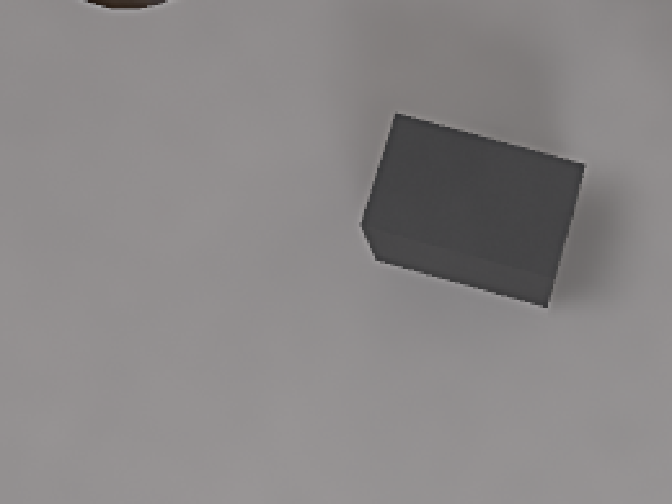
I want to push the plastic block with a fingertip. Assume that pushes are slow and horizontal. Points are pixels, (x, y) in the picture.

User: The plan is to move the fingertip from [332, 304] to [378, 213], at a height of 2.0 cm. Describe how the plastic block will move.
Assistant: It slides, and turns clockwise by about 35° (seen from above).
